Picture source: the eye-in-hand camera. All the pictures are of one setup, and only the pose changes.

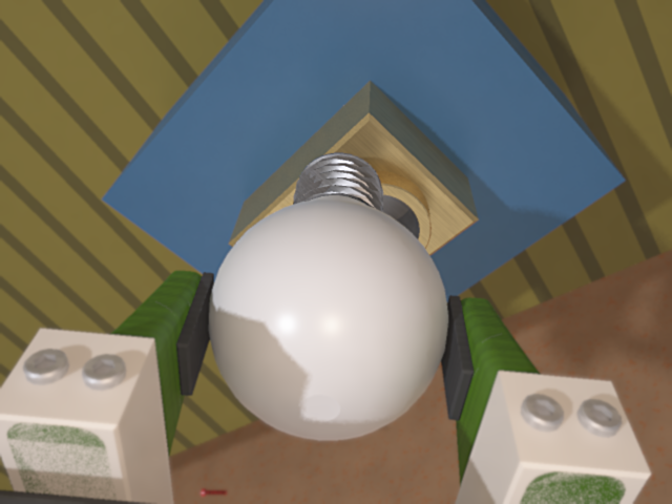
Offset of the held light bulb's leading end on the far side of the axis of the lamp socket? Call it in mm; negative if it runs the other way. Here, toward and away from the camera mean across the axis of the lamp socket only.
-15.8

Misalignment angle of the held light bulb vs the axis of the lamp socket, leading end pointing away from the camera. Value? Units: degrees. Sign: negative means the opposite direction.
0
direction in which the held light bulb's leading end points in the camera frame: [0.05, -0.57, 0.82]
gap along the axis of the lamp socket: 3.4 mm

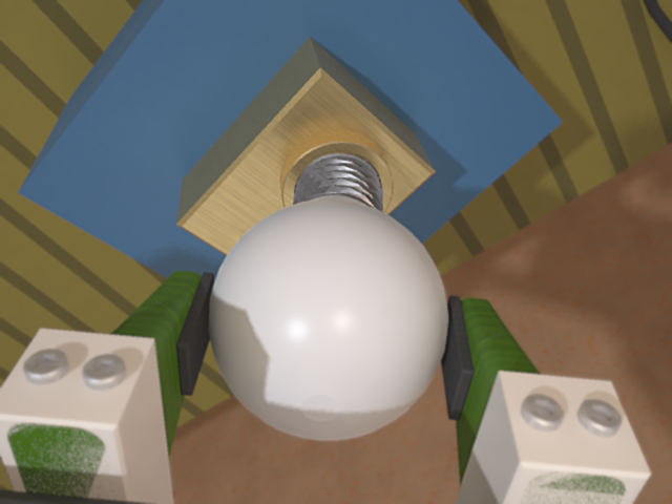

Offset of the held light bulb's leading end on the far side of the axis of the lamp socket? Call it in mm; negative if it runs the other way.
-2.4

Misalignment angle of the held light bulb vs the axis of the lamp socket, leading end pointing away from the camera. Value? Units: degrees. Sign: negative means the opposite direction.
4
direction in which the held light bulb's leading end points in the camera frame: [0.05, -0.57, 0.82]
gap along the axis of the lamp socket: 2.6 mm
